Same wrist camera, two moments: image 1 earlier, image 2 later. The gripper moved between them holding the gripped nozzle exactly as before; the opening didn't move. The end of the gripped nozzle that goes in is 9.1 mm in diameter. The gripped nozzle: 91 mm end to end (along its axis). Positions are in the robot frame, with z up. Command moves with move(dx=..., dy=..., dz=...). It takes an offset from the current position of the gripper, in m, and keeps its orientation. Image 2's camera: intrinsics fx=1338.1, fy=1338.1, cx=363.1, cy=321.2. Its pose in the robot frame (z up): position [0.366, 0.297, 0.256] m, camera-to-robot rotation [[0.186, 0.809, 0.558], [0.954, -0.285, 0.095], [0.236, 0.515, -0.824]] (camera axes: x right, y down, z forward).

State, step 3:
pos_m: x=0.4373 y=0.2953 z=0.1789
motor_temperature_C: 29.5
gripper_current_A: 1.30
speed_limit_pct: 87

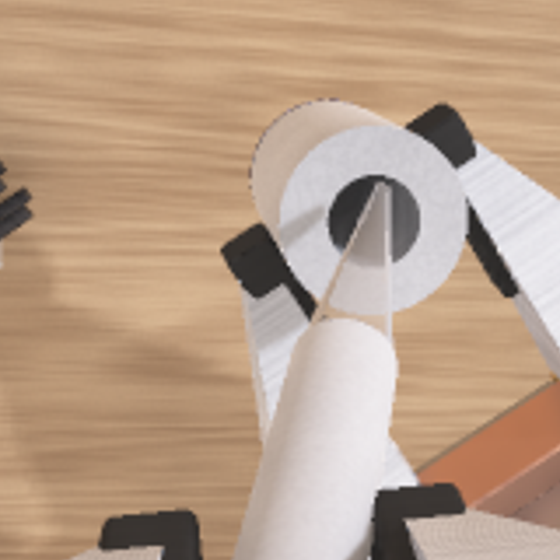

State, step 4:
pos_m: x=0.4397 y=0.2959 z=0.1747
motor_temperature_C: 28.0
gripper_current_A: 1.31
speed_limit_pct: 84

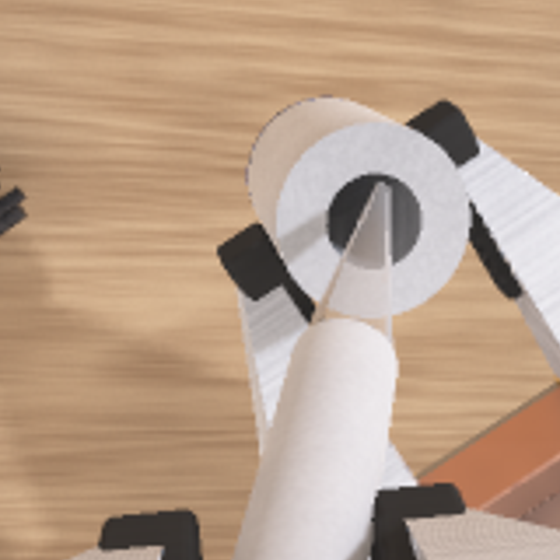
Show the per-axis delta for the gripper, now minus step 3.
x=0.0024 y=0.0006 z=-0.0042
